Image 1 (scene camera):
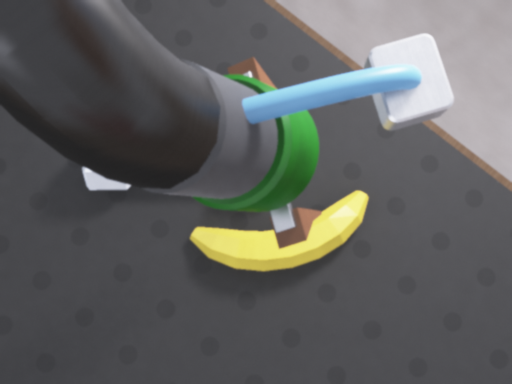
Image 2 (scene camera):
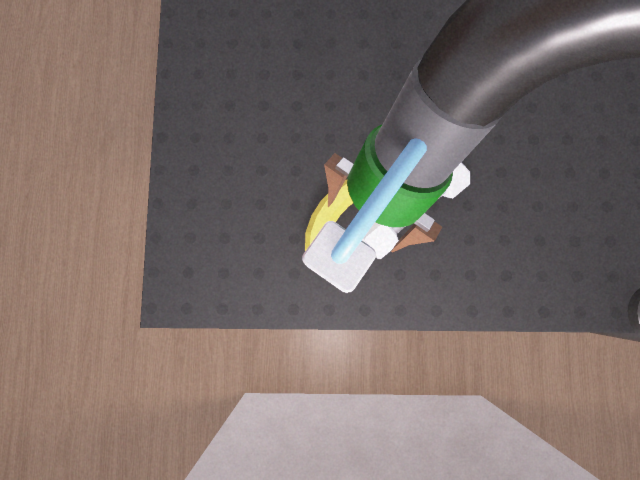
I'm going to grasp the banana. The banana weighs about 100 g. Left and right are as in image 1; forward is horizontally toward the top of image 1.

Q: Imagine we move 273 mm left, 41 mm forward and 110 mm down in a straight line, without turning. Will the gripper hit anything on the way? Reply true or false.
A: false
